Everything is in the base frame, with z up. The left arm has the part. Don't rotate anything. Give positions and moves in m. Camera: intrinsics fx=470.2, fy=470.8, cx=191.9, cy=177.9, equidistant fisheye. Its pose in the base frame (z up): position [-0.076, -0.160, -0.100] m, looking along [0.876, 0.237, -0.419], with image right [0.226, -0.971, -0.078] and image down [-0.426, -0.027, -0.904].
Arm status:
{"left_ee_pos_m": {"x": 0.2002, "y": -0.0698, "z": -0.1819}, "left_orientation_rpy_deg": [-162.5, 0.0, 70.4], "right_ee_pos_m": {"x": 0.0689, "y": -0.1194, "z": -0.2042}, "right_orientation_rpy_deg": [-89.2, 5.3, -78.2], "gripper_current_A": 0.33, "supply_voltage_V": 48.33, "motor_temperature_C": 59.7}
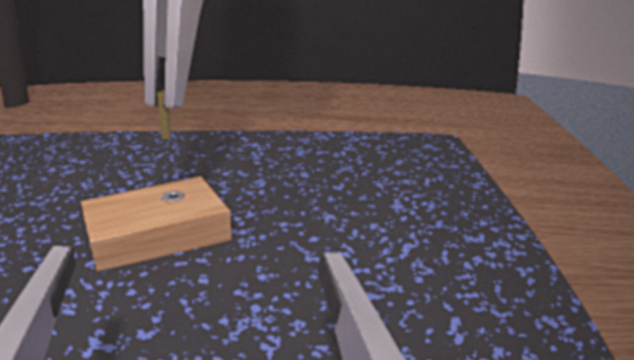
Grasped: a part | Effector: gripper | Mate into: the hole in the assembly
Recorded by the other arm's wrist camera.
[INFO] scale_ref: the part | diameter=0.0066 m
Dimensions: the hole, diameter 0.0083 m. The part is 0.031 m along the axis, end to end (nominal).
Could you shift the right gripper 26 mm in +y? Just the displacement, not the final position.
{"x": 0.0000, "y": 0.0260, "z": 0.0000}
